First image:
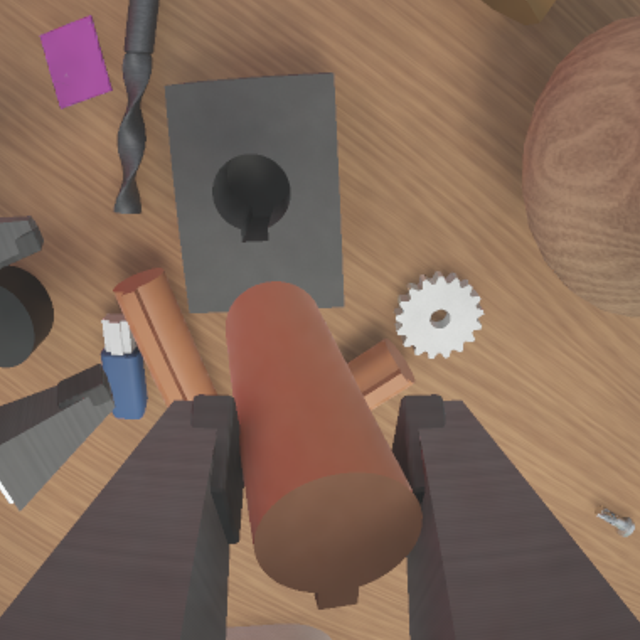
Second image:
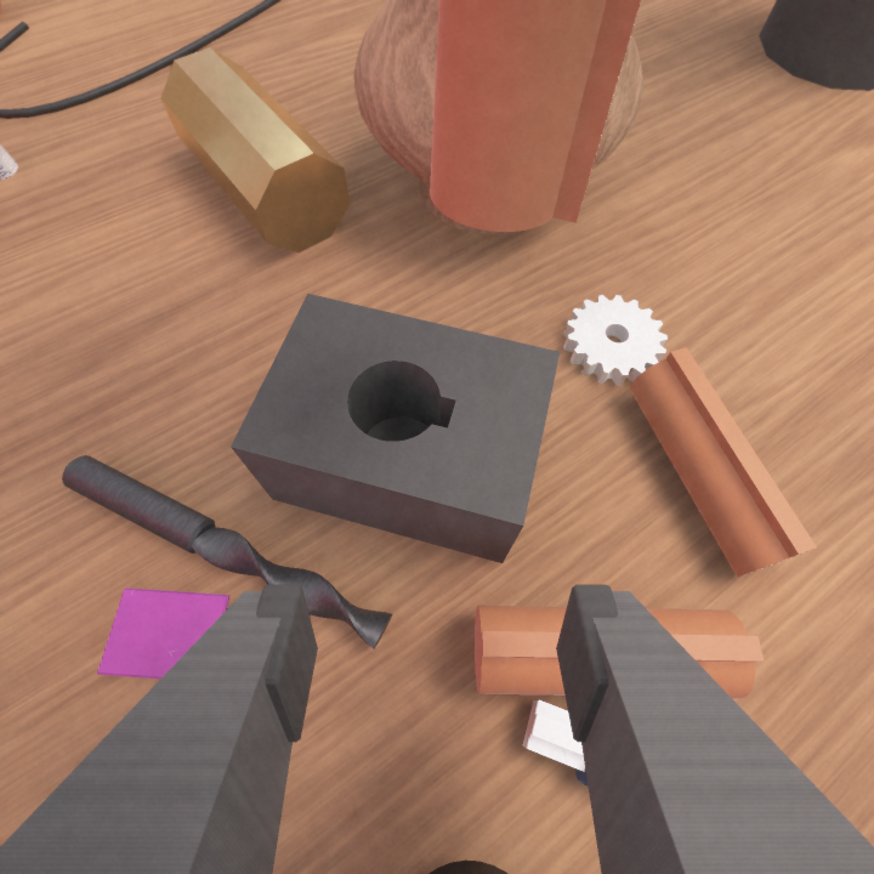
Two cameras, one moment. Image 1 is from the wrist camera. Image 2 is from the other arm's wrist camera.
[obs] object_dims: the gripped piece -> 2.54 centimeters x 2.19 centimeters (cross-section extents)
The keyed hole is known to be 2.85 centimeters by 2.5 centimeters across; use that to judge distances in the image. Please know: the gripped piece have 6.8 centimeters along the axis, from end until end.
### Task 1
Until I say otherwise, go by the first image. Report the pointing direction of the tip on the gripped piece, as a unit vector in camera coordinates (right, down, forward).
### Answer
[-0.19, -0.26, 0.95]
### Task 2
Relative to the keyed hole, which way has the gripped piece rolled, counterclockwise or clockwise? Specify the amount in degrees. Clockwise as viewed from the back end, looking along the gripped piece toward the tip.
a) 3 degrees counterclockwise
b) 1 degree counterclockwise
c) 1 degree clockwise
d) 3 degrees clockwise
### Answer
d
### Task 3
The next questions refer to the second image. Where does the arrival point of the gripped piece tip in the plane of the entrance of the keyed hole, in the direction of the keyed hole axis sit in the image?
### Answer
(469, 384)
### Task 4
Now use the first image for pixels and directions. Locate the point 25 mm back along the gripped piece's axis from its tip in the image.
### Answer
(289, 380)
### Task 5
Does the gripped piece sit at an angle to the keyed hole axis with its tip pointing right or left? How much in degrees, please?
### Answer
10 degrees left
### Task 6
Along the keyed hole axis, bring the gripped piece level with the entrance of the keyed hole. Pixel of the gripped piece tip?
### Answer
(286, 246)
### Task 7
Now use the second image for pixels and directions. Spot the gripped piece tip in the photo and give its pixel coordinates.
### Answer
(494, 195)
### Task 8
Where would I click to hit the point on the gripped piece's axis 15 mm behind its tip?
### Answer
(509, 96)
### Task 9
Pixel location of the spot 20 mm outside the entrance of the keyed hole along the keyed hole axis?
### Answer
(389, 356)
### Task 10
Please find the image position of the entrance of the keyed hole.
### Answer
(394, 399)
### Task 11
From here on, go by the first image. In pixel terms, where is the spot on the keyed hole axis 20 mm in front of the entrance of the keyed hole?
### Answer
(243, 208)
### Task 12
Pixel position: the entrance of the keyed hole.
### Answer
(251, 193)
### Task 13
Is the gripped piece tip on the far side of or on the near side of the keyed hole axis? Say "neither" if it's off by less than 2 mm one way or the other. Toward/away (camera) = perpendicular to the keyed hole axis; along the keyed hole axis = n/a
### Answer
Far side
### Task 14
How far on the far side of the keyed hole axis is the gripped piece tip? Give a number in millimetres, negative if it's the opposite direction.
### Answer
13.5
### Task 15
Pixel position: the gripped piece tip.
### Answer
(273, 327)
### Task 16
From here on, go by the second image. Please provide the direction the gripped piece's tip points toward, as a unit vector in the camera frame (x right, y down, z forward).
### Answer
[-0.06, 0.60, 0.80]
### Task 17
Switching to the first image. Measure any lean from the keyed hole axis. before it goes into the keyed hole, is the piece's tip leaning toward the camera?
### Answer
no
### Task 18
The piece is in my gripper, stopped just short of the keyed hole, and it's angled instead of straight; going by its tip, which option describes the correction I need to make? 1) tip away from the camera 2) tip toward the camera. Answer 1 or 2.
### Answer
2
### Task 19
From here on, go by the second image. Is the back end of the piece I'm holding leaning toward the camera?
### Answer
No.
